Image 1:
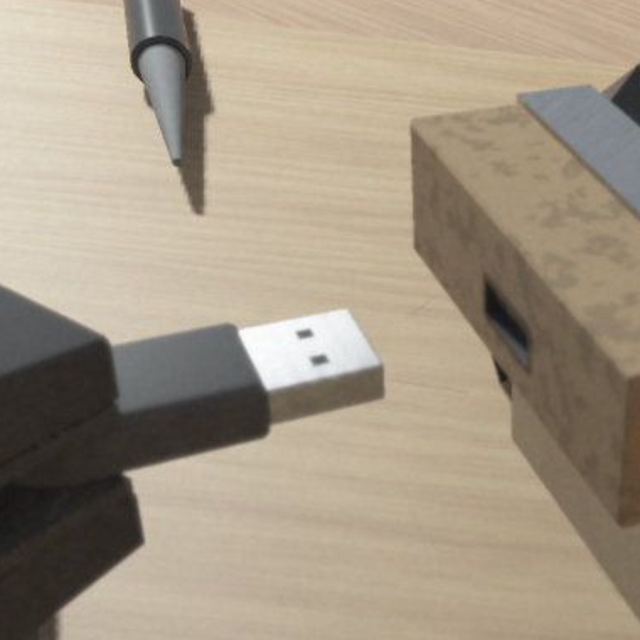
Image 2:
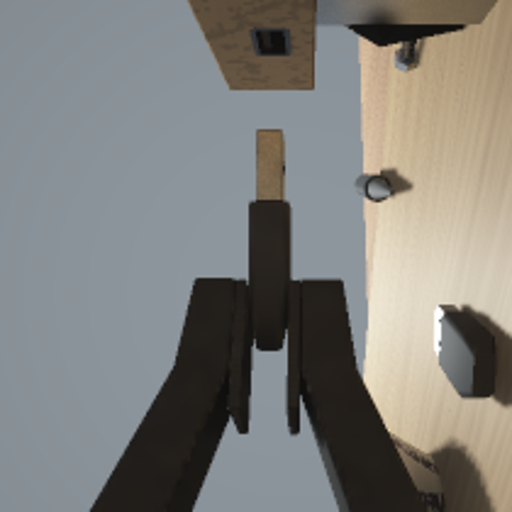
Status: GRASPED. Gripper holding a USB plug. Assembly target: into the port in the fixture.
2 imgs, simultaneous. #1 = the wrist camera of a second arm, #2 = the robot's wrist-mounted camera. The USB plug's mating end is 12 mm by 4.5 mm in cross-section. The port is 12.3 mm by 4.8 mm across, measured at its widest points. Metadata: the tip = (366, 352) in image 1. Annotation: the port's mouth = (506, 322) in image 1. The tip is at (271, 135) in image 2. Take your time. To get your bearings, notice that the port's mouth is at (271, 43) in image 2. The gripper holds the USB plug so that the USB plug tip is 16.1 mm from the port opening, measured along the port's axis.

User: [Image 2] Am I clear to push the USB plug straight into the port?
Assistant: Yes. It's lined up and straight, so push it straight in.
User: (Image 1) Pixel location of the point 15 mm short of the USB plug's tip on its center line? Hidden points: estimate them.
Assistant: (221, 384)
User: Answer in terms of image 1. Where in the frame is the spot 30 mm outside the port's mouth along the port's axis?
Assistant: (232, 382)
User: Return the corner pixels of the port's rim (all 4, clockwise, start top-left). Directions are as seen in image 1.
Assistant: (485, 278), (528, 332), (527, 367), (485, 312)
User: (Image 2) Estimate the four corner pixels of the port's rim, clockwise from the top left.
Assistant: (254, 30), (283, 30), (286, 54), (260, 54)
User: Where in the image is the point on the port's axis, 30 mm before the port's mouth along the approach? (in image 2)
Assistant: (270, 215)
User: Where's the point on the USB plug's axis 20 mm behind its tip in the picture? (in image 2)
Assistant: (270, 249)
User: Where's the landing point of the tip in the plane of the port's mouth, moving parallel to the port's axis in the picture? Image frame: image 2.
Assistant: (271, 43)
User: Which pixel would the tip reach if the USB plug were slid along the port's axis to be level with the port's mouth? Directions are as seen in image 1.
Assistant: (506, 322)
